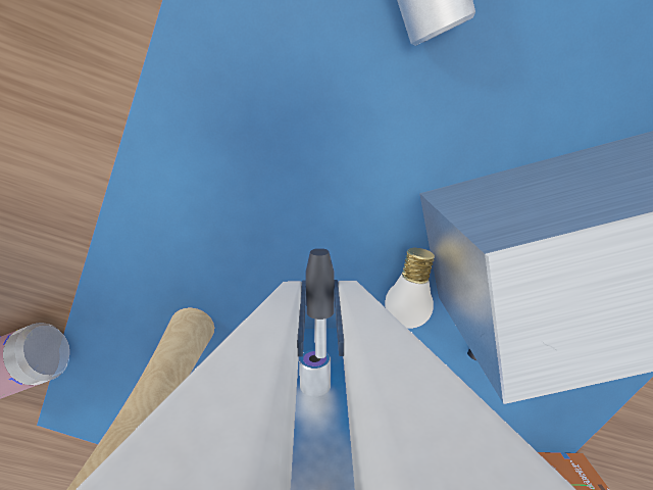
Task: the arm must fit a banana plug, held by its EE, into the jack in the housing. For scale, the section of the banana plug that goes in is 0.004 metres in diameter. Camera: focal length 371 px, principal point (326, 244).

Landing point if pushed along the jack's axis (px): (321, 364)
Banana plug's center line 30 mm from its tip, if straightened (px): (319, 279)
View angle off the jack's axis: 51°
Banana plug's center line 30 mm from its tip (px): (319, 279)

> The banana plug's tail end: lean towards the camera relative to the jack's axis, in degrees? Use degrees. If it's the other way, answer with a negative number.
0

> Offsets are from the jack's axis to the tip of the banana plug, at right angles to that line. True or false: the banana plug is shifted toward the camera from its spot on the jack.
True

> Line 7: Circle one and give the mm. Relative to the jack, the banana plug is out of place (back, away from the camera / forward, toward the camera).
Forward, toward the camera, 3.4 mm
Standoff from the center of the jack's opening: 3.8 mm
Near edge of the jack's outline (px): (314, 362)
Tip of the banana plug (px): (320, 355)

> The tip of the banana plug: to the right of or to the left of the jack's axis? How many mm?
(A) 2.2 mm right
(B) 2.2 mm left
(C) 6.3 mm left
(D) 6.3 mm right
A
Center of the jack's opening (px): (314, 358)
